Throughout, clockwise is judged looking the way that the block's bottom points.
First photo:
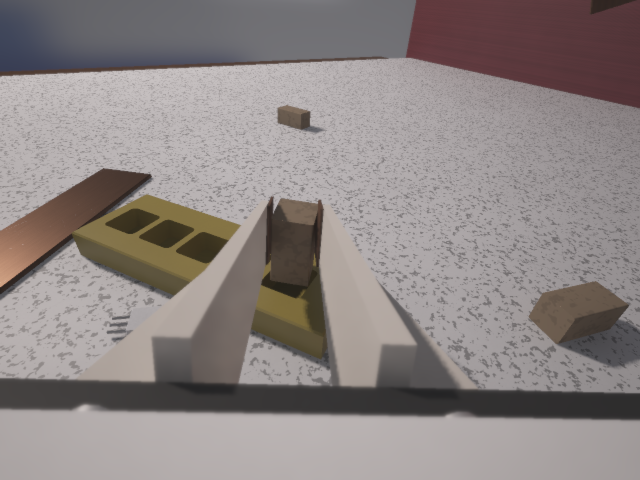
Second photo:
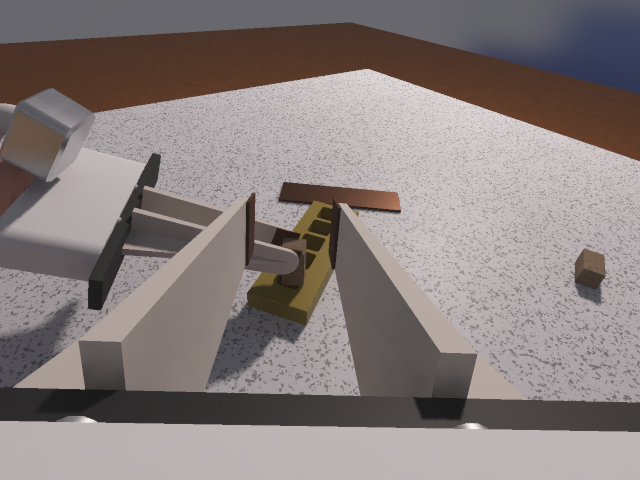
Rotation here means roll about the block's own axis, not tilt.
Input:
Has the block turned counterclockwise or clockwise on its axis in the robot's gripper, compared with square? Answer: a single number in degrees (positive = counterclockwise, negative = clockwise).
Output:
-9.6

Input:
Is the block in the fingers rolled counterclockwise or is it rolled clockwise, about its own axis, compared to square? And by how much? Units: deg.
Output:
Clockwise, 9.6°
